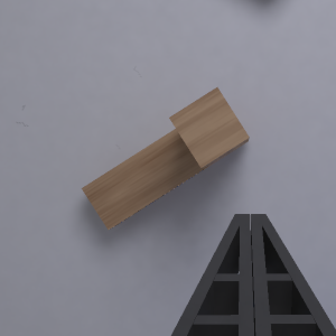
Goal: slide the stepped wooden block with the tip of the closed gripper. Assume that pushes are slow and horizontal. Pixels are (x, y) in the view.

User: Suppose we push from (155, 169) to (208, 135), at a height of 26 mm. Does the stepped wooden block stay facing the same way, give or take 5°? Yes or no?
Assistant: Yes

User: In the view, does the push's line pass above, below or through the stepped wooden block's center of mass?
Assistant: Through it

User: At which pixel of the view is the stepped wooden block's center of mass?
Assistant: (186, 150)

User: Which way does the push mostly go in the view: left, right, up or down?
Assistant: right
